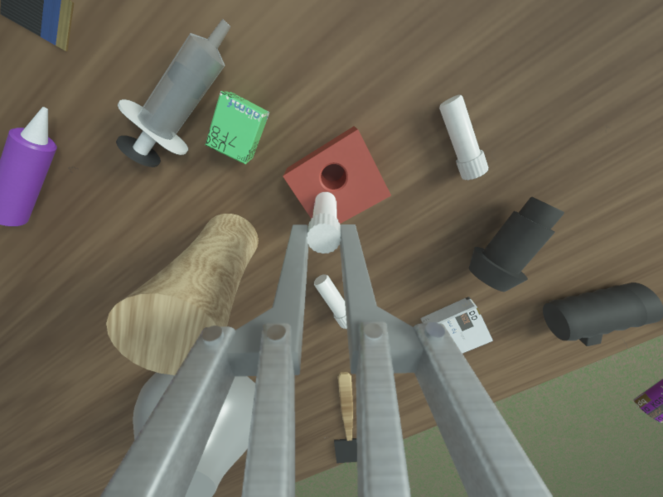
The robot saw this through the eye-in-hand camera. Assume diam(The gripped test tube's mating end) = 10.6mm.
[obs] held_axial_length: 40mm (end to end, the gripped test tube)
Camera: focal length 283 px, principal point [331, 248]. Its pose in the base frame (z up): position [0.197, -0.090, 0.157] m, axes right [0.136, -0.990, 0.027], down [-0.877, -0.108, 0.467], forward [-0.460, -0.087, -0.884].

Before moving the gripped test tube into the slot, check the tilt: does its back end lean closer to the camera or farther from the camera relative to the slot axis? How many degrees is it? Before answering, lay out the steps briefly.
If it were straight, the gripped test tube would be seen about 18° from end-on
It's seen about 21° from end-on
Its back end leans 21 - 18 = 3° farther from the camera, so its leading end points closer to the camera
=> farther, 3°

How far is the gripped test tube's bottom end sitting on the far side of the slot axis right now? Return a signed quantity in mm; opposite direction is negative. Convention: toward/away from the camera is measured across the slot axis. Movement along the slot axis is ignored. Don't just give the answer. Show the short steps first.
Leading end at [325, 201], slot at [333, 177]
Gap along the axis ≈ 0.4 mm
Pushed straight in, it lands at [325, 201]
Its miss has a component of 23.0 px farther from the camera
Scale that way ≈ 1.97 px/mm
Offset = 23.0 / 1.97 = 11.7 mm
=> 11.7

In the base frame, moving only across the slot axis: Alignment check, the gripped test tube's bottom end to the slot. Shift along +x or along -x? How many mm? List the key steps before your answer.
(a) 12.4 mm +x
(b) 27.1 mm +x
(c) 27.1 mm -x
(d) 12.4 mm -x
Move right ≈ 4.9 mm, along [0.20, -0.98, 0.00]
Move farther from the camera ≈ -11.7 mm, along [-0.98, -0.20, 0.00]
x: 4.9 × 0.2 + -11.7 × -0.98 = 12.4 mm
=> a

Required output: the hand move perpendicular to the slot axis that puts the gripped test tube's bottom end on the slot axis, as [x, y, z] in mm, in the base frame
[12.4, -2.5, 0.0]

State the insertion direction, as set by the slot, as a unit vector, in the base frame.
[0.00, 0.00, -1.00]

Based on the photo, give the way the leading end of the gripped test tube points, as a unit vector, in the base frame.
[0.05, -0.02, -1.00]

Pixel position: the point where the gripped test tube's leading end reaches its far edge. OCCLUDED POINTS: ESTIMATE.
[326, 210]

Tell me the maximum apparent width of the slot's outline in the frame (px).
26 px

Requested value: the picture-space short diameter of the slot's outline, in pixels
25 px

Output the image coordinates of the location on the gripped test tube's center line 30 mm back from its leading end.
[324, 227]

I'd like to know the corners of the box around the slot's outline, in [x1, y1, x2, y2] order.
[320, 164, 346, 190]

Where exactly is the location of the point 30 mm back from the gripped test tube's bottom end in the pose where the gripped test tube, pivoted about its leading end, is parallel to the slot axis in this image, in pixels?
[326, 224]

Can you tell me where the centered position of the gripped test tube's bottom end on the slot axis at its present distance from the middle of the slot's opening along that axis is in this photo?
[333, 177]
